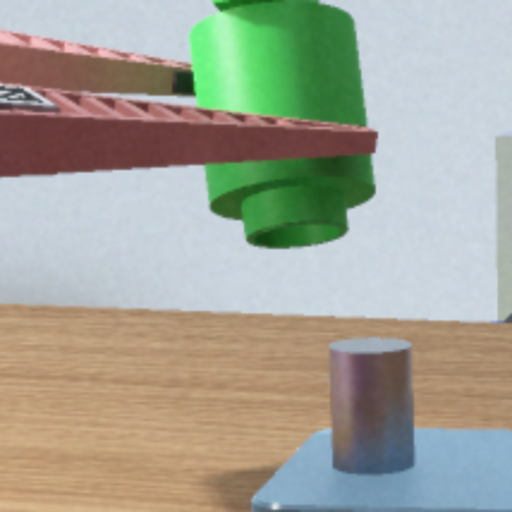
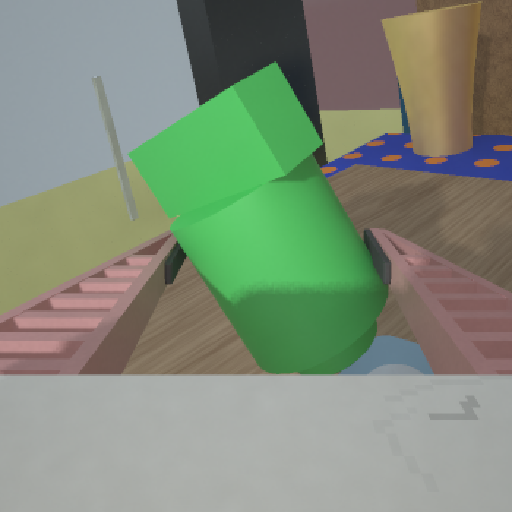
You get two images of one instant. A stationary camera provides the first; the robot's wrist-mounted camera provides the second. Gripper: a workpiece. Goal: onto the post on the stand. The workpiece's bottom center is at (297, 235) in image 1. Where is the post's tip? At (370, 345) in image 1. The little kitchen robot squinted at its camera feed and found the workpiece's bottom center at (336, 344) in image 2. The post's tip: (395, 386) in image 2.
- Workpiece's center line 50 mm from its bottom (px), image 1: (271, 23)
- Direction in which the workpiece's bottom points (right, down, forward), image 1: [0.13, 0.99, -0.06]
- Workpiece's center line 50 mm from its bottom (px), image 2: (234, 178)
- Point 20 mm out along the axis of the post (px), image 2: (387, 326)
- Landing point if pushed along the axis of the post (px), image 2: (349, 421)
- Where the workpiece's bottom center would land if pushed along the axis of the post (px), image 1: (301, 340)

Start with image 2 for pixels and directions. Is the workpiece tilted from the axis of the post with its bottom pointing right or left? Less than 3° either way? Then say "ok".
Right

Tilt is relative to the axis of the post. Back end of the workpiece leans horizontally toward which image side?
Left

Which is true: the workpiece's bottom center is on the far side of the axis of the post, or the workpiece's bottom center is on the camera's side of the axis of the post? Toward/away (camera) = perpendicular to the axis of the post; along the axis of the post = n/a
Camera's side

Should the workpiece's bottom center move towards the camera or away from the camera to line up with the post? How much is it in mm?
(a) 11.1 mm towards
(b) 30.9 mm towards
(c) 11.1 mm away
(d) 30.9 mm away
c

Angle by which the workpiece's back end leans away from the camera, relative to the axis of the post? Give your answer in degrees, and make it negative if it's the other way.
+4

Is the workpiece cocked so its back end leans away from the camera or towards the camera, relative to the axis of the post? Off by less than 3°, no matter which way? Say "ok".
Away

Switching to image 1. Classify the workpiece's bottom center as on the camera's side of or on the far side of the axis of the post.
Far side

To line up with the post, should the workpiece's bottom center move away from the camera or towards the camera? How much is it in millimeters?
Towards, 8.3 mm
